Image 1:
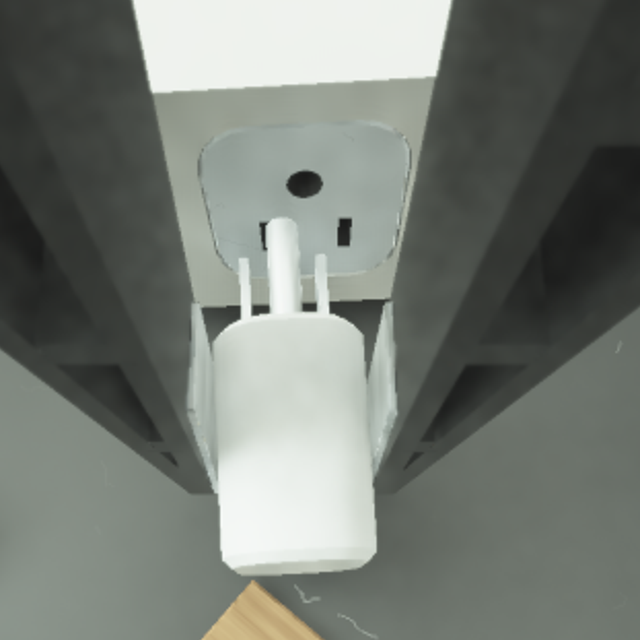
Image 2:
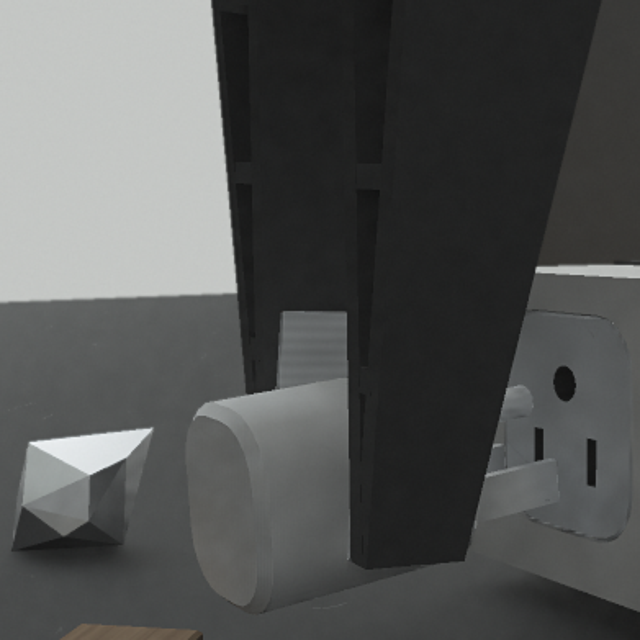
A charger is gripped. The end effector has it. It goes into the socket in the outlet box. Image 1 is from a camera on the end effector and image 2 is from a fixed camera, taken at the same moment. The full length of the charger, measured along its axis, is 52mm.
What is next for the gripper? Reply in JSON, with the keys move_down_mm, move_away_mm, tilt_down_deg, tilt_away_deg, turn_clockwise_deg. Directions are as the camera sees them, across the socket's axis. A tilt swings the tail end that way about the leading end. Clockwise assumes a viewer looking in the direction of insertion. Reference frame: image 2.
{"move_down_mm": -1.8, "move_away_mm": -4.3, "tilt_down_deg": -6, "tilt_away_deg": 0, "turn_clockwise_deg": -2}
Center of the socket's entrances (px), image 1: (305, 212)
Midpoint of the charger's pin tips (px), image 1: (282, 247)
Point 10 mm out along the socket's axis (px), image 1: (307, 270)
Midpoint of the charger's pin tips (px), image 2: (527, 438)
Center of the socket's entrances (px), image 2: (564, 422)
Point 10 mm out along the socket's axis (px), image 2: (510, 427)
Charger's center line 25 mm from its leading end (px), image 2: (389, 470)
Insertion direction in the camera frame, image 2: [0.85, -0.01, 0.52]
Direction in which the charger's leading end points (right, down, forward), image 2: [0.84, -0.11, 0.54]
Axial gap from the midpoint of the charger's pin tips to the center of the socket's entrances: 3.9 mm
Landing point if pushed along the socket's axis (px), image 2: (548, 436)
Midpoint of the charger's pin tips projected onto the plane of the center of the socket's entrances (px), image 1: (281, 225)

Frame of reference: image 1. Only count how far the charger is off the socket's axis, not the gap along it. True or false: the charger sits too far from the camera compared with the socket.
True

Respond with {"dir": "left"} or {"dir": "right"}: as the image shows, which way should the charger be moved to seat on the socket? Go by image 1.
{"dir": "right"}

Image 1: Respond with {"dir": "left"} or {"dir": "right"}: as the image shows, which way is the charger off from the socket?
{"dir": "left"}
